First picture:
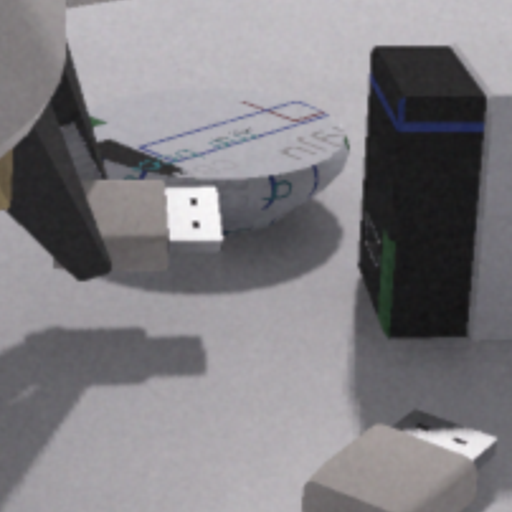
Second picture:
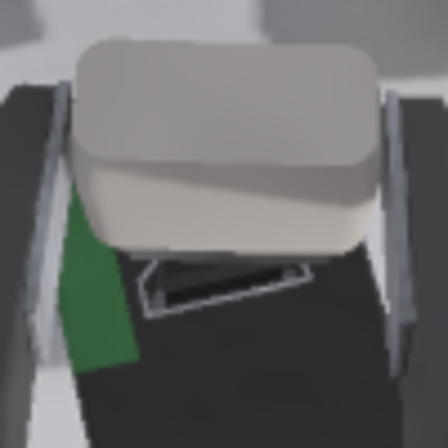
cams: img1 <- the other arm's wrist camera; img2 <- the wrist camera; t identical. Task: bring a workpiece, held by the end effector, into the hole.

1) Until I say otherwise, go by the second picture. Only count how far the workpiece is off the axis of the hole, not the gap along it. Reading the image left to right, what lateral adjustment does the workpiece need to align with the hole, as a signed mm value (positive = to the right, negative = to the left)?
-1.0 mm

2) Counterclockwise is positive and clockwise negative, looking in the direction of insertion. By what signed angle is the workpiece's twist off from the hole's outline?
-15°

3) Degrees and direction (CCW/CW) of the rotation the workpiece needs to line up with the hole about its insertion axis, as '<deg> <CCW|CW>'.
15 CCW

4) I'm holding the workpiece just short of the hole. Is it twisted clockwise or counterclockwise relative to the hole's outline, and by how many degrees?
Clockwise, 15 degrees.

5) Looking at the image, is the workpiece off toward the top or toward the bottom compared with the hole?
It's off toward the bottom of the image.
